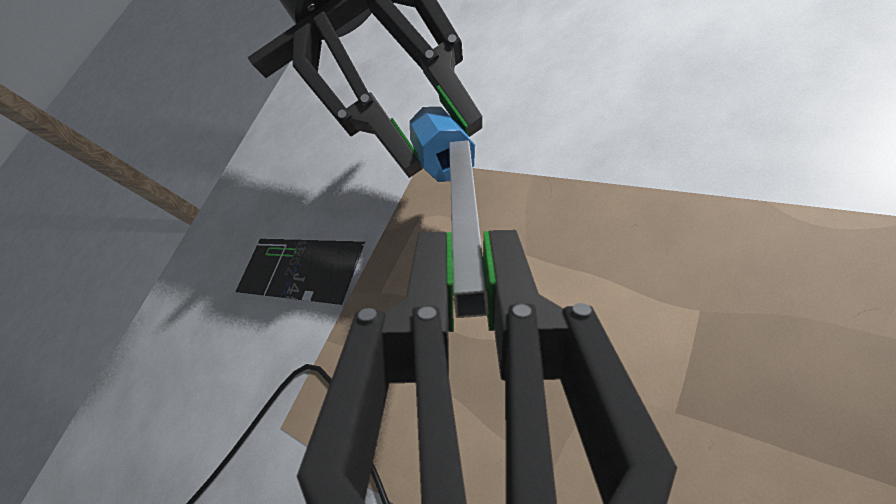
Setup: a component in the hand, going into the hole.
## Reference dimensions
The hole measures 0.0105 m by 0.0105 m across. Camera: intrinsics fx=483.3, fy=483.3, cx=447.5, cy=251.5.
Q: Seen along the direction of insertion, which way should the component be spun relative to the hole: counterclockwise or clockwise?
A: It should be spun counterclockwise.

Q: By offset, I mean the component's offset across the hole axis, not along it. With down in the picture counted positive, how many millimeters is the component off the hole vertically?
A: -4.7 mm

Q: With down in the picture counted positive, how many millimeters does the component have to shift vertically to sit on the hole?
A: 4.7 mm

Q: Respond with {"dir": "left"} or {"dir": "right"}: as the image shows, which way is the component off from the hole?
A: {"dir": "right"}

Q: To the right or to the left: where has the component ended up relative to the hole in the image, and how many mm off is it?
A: To the right, 5.1 mm

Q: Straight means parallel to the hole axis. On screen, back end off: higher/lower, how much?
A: Lower, 6°

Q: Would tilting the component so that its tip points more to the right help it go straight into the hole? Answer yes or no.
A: no

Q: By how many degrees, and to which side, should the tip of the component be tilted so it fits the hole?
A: 10° to the left

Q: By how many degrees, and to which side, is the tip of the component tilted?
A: 10° to the right
